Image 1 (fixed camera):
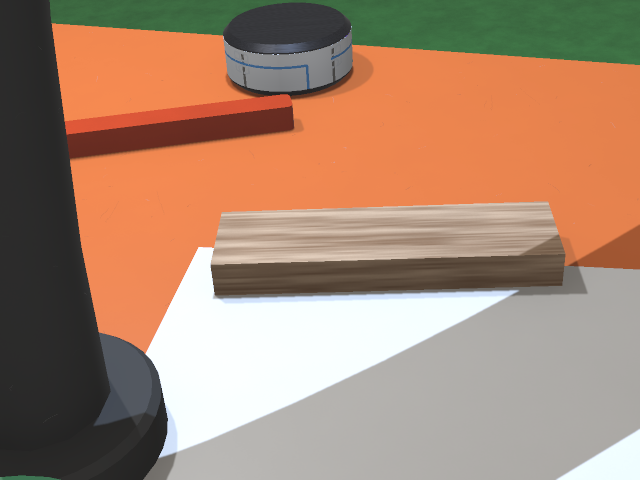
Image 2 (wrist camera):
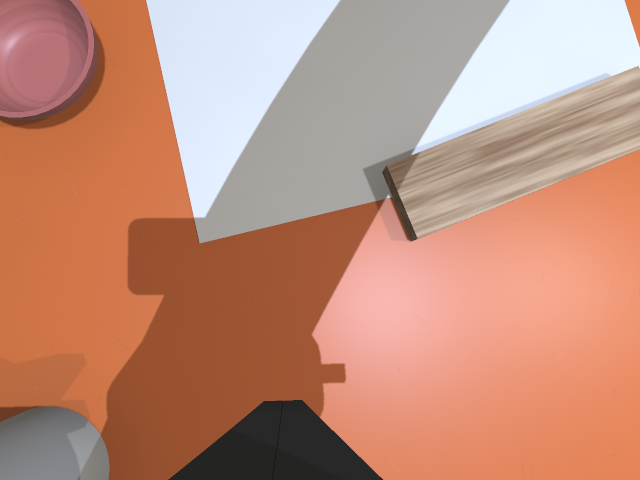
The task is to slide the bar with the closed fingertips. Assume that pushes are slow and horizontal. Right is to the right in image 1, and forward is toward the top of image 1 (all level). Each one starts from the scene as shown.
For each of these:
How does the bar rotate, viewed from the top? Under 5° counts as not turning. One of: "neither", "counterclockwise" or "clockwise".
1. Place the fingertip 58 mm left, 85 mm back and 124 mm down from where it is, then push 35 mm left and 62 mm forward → counterclockwise
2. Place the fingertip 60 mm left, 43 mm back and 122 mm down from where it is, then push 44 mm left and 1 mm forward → neither
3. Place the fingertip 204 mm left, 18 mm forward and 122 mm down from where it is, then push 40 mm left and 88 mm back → counterclockwise
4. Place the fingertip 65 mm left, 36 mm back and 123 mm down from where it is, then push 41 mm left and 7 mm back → neither
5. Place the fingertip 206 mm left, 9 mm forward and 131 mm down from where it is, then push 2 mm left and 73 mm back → counterclockwise
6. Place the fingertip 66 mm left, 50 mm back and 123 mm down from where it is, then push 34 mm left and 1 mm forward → neither
